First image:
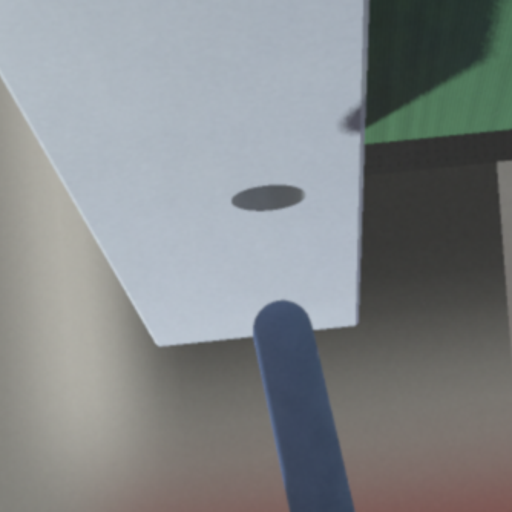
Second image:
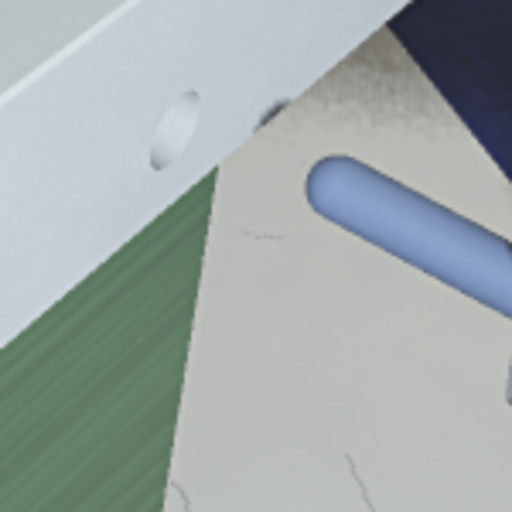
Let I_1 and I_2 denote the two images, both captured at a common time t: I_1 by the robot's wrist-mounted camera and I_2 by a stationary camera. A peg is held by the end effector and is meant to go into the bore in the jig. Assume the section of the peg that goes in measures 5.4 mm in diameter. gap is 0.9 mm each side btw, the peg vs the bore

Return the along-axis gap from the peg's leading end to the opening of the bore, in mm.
11.3
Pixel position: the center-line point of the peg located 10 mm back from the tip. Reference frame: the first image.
(299, 407)
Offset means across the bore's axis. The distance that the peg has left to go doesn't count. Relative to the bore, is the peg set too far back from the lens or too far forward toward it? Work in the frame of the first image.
Too far forward toward the lens, 2.9 mm.
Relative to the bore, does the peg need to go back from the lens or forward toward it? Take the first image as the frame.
Back from the lens, 2.9 mm.
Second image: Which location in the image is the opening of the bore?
(175, 130)
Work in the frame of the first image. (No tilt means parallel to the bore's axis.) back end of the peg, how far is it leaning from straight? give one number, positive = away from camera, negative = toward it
-6°
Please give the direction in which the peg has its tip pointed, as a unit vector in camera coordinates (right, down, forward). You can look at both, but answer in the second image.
[-0.81, -0.46, 0.36]
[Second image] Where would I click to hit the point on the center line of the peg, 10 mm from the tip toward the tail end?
(419, 231)
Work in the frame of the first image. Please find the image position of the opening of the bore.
(268, 198)
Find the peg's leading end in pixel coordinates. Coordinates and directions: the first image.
(276, 303)
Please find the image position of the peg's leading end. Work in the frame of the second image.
(310, 172)
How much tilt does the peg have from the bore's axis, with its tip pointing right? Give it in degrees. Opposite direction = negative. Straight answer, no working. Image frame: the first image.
-7
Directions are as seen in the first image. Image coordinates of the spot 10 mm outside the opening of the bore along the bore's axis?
(277, 297)
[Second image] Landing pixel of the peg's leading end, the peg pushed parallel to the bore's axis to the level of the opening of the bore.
(195, 113)
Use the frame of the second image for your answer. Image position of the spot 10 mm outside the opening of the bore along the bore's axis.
(277, 183)
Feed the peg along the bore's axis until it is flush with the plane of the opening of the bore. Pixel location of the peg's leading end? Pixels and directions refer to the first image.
(266, 188)
